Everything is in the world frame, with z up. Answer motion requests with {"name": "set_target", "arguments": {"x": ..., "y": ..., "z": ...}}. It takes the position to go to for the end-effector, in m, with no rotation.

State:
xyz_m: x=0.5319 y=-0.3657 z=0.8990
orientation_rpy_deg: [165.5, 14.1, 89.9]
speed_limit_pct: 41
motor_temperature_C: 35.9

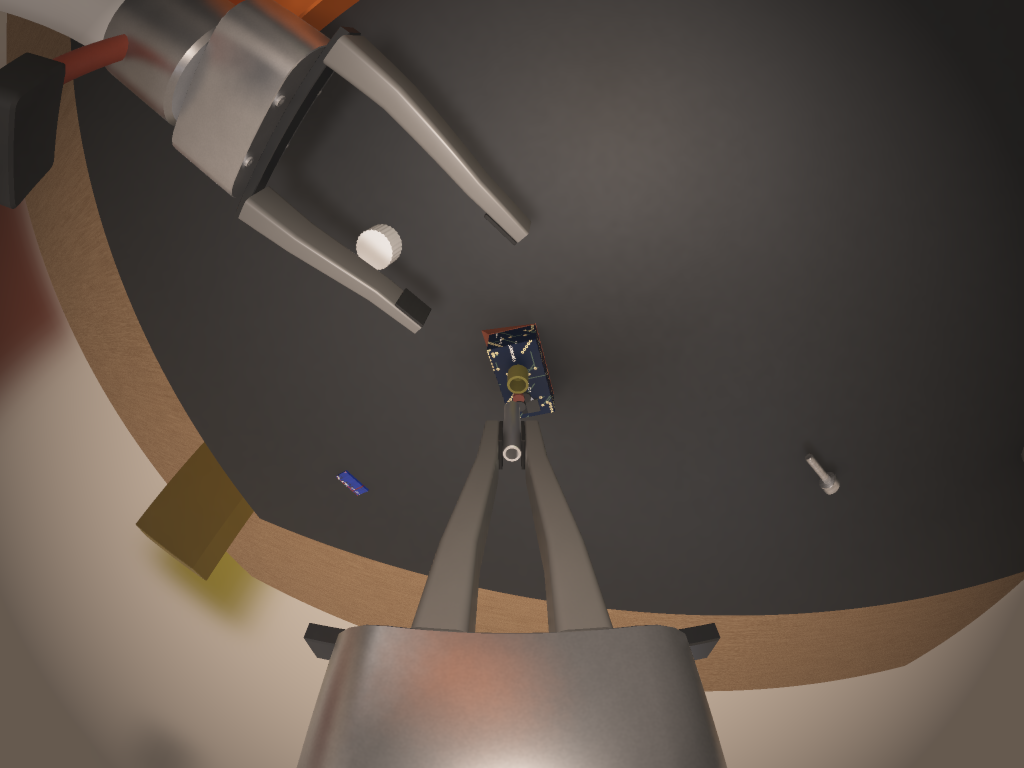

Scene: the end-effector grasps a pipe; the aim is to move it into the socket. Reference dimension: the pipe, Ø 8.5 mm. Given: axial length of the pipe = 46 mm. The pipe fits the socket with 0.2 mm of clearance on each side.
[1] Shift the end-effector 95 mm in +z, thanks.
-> {"name": "set_target", "arguments": {"x": 0.5319, "y": -0.3657, "z": 0.9940}}
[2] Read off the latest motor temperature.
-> 35.9 C
